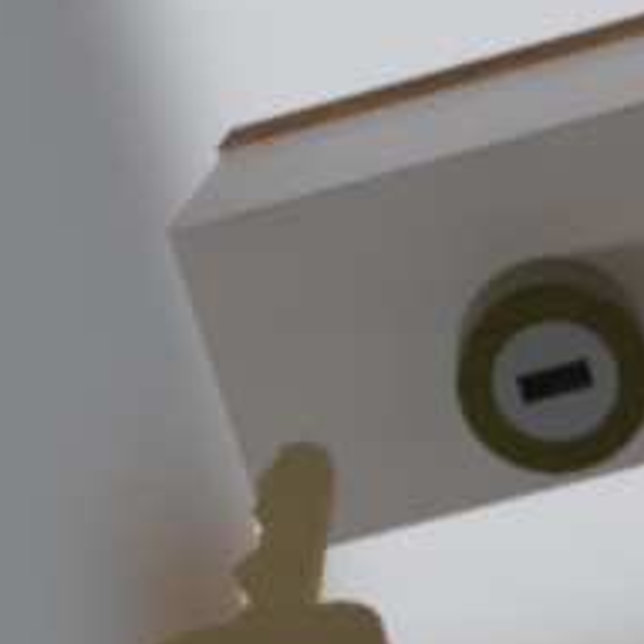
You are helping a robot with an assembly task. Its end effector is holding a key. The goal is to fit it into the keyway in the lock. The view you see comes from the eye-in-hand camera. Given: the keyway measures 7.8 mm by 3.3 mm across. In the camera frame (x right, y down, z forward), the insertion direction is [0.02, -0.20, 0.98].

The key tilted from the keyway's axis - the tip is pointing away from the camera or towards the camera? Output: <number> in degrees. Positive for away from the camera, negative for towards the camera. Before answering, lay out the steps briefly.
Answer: If it were straight, the key would be seen about 23° from end-on
It's seen about 29° from end-on
Its back end leans 29 - 23 = 6° away from the camera, so its tip points towards the camera
Final answer: -6
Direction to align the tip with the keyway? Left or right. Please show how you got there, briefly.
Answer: Tip at (298, 454), keyway at (555, 381)
Gap along the axis ≈ 22.1 mm
Pushed straight in, it lands at (322, 375)
Its miss has a component of 232.3 px left
Scale that way ≈ 9.55 px/mm
Offset = 232.3 / 9.55 = 24.3 mm
Final answer: right
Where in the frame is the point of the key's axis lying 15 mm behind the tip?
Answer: (283, 540)
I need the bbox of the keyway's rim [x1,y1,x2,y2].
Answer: [515, 357, 595, 405]
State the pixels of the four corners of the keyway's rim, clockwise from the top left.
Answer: (515, 376), (587, 357), (595, 386), (523, 405)
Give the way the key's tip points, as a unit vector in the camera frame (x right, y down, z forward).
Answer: [0.00, -0.32, 0.95]
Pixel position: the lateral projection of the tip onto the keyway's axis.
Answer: (562, 460)
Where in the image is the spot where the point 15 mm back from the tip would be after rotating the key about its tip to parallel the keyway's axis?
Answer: (278, 520)
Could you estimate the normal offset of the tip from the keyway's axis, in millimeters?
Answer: 24.4 mm
